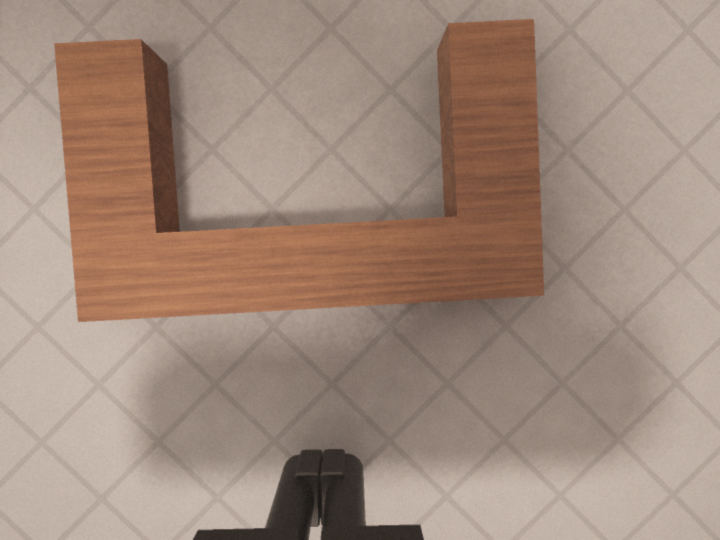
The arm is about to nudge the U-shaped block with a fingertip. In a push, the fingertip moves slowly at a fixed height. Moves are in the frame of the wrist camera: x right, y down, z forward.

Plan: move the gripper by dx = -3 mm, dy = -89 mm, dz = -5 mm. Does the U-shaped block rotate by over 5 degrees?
No.

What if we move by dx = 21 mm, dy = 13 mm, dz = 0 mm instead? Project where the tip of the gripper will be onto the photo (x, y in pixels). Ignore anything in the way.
(395, 518)
